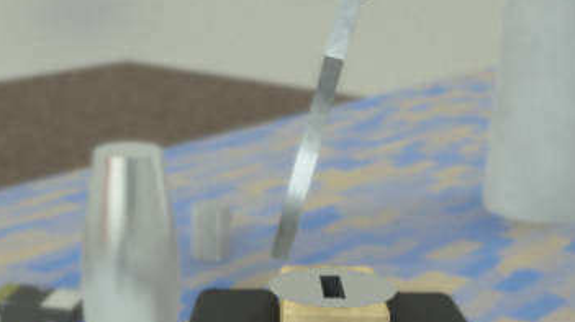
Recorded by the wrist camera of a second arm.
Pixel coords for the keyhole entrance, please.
(332, 287)
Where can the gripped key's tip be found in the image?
(280, 255)
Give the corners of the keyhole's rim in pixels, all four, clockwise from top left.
(319, 275), (339, 276), (345, 299), (323, 298)
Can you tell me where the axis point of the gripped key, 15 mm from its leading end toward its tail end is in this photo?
(317, 121)
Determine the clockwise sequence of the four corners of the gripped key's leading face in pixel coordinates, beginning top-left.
(272, 249), (290, 254), (287, 261), (270, 256)
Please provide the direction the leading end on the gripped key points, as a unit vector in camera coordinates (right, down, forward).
[-0.23, 0.88, 0.41]
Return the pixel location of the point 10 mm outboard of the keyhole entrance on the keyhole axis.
(336, 195)
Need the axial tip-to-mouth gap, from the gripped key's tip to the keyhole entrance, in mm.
3
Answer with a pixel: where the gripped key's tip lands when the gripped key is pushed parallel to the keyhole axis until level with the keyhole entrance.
(279, 285)
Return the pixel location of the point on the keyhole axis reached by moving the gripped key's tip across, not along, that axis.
(333, 257)
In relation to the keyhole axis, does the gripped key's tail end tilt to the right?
Yes
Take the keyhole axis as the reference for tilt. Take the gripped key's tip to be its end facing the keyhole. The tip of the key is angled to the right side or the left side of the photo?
It is angled to the left side.
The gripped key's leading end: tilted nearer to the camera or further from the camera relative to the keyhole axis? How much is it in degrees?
4° further
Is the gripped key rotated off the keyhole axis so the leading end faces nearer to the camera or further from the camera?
Further
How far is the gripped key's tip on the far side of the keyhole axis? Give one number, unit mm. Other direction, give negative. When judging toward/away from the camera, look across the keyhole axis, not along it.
0
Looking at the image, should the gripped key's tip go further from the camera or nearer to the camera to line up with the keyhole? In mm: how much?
0 mm
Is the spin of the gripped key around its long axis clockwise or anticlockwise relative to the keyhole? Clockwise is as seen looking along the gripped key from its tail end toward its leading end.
Clockwise
